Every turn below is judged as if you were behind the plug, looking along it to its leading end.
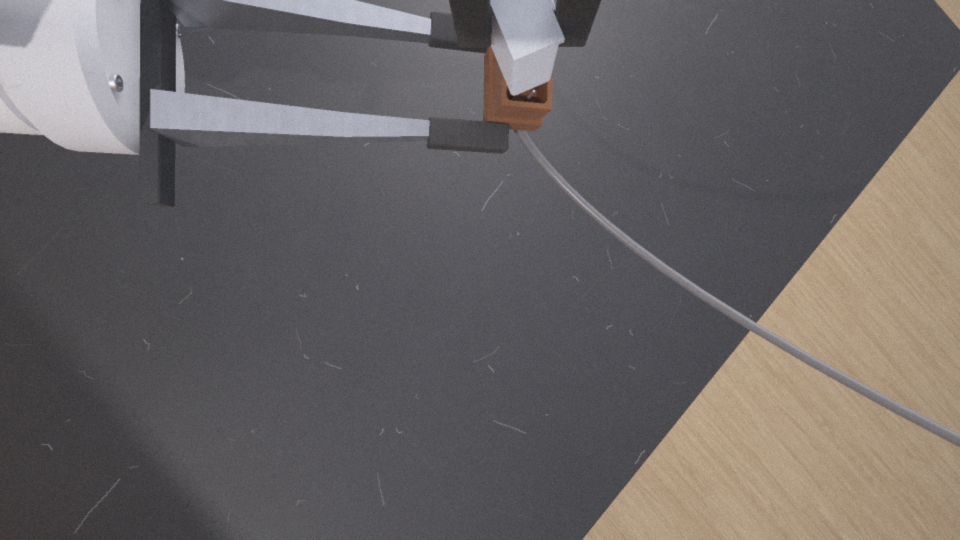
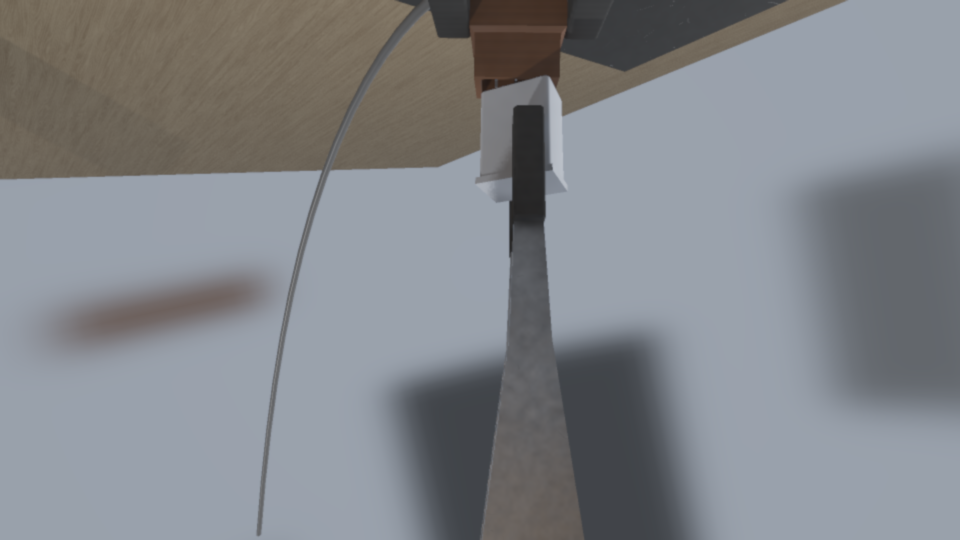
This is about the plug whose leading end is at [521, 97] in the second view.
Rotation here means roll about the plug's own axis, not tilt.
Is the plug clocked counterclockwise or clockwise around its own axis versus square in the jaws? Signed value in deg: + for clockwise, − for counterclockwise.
-23.2
